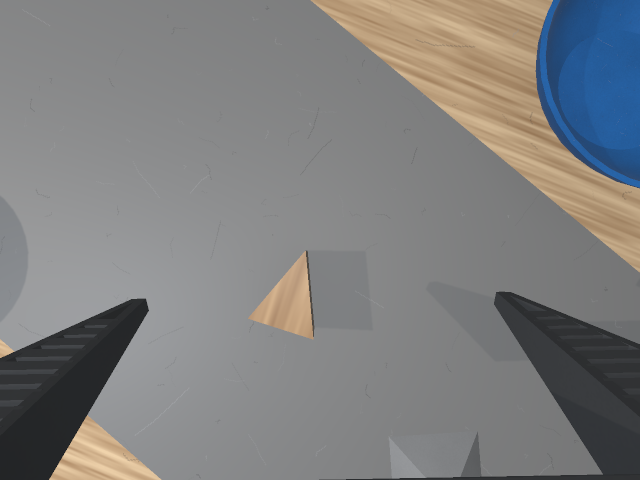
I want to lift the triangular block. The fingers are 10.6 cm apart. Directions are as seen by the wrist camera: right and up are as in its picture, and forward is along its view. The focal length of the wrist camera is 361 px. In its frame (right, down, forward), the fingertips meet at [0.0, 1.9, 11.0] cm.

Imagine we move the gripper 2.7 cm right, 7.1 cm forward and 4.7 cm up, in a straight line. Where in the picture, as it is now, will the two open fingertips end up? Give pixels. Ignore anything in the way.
[268, 186] and [479, 182]

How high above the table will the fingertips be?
2.8 cm

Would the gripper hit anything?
No

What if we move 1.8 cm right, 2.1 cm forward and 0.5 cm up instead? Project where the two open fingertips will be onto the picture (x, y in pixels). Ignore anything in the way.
[224, 279] and [515, 273]
